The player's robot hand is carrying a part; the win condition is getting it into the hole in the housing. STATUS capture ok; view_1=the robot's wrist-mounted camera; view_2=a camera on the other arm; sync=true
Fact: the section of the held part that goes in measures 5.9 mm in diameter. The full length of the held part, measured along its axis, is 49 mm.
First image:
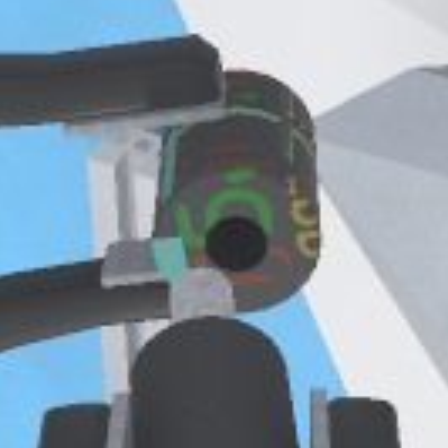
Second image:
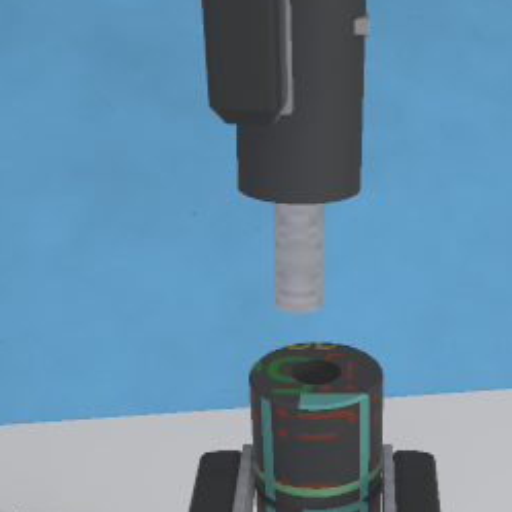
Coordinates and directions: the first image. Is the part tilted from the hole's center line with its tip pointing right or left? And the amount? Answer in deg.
left, 4°
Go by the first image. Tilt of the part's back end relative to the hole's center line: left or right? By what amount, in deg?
right, 4°
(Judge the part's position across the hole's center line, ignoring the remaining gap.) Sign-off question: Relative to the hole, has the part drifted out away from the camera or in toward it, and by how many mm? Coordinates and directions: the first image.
In toward the camera, 1 mm
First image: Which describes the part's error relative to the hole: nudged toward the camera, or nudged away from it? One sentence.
It's nudged toward the camera.
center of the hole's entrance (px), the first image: (236, 244)
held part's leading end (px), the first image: (201, 292)
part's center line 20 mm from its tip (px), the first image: (212, 421)
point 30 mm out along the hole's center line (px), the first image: (232, 423)
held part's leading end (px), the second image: (298, 304)
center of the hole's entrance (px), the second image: (316, 372)
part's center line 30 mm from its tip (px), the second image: (299, 45)
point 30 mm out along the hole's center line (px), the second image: (311, 142)
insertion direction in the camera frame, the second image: [0.00, 0.87, 0.49]
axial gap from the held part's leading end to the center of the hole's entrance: 11 mm
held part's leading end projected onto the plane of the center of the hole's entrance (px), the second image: (301, 383)
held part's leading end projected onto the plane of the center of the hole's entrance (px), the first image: (204, 233)
